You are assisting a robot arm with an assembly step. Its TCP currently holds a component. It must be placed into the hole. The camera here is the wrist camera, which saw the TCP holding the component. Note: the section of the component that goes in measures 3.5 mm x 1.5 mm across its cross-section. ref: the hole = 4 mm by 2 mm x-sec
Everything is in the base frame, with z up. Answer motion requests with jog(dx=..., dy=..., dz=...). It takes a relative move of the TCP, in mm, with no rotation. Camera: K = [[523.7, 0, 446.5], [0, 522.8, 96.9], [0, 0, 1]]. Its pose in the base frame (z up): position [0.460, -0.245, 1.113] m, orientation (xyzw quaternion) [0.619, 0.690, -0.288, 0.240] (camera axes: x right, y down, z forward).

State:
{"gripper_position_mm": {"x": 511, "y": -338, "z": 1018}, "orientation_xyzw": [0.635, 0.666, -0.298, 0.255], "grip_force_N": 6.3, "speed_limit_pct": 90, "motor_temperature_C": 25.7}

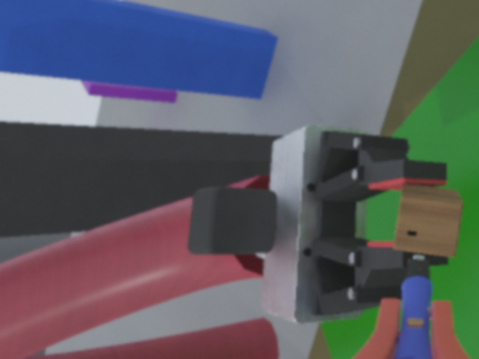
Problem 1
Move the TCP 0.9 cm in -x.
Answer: jog(dx=-9, dy=0, dz=0)
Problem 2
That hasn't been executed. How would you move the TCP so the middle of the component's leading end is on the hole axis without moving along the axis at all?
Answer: jog(dx=-2, dy=-2, dz=2)
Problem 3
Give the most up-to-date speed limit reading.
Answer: 90%
